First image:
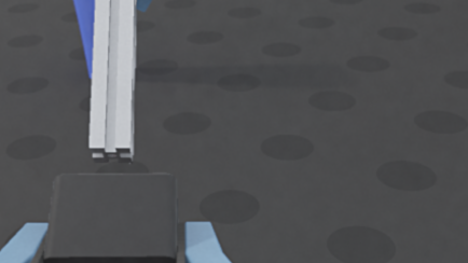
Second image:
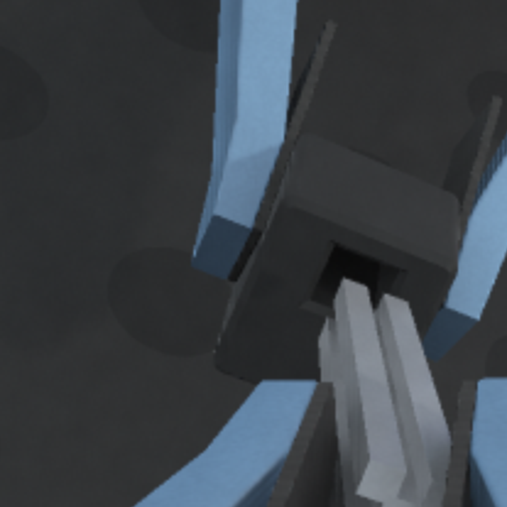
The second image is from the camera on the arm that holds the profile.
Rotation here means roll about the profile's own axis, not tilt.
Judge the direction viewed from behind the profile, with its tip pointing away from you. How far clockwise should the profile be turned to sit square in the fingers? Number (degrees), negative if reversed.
-24

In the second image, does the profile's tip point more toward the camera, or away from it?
away
